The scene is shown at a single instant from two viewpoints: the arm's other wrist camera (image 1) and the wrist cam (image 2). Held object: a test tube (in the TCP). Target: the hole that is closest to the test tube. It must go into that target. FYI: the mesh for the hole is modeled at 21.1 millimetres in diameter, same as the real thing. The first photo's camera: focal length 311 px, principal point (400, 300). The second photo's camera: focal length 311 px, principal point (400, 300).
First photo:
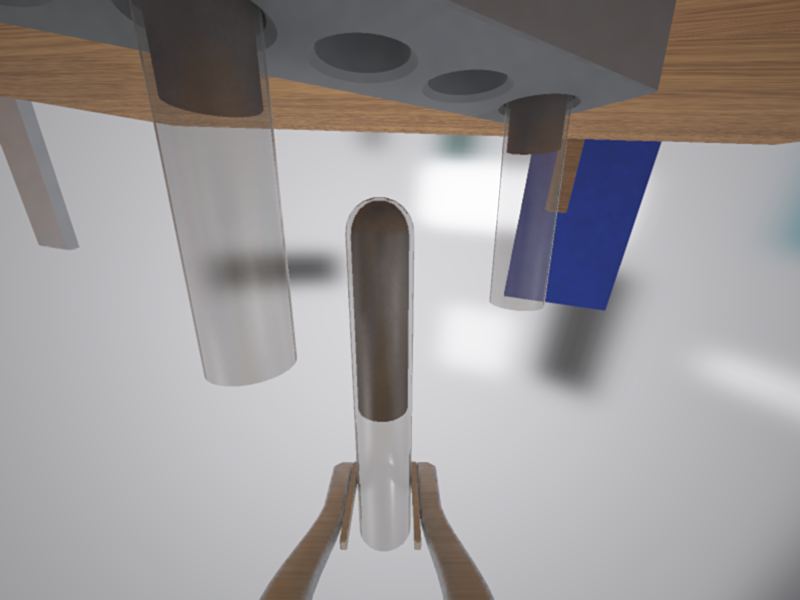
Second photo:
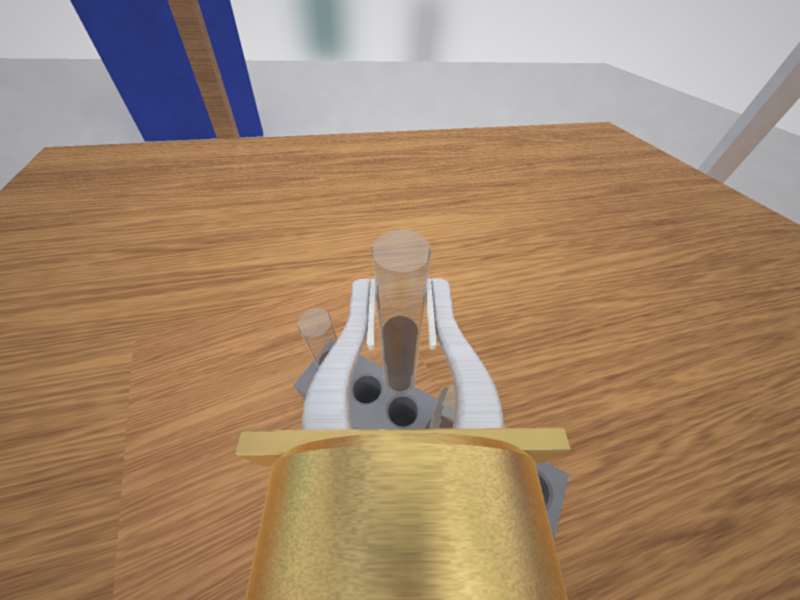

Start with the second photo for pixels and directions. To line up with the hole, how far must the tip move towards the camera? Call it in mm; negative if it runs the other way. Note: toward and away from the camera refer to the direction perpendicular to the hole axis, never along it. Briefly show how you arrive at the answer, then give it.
The second photo: tip at (399, 383), hole at (403, 410)
The first photo: tip at (379, 197), hole at (363, 62)
Let g be the gap along the axis, d the offset away from the second photo's camera, and s the offset to the right in the second photo
s ≈ -2.8 mm
In the second photo it looks 16.3 mm out along the axis: 0.28 g + 0.96 d + 0.02 s = 16.3
In the first photo it looks 29.5 mm out along the axis: 0.93 g + 0.35 d + 0.02 s = 29.5
Solving: g = 28.5 mm, d = 8.7 mm
Answer: 8.7
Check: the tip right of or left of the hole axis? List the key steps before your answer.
Tip at (399, 383), hole at (403, 410)
Gap along the axis ≈ 28.3 mm
Pushed straight in, it lands at (399, 397)
Its miss has a component of 3.9 px left
Scale that way ≈ 1.41 px/mm
Offset = 3.9 / 1.41 = 2.8 mm
Answer: Left
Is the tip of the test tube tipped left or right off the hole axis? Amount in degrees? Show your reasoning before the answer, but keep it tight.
Tip at (399, 383)
50 mm back along its center line: (400, 347)
If it were straight, that would be at (400, 347)
The difference has a component of 0.0 px left
At about 1.95 px/mm, that's 0.0 / 1.95 = 0.0 mm
Its tail end leans asin(0.0 / 50) = 0° that way
Answer: 0 degrees
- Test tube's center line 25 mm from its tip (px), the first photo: (381, 285)
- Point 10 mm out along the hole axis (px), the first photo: (365, 112)
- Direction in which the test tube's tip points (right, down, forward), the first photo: [0.00, -0.96, -0.28]
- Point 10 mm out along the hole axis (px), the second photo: (403, 406)
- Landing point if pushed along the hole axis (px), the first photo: (377, 78)
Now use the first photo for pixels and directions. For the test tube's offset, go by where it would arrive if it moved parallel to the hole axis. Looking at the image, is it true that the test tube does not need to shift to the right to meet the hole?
Yes
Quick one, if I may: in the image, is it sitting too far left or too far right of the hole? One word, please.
right
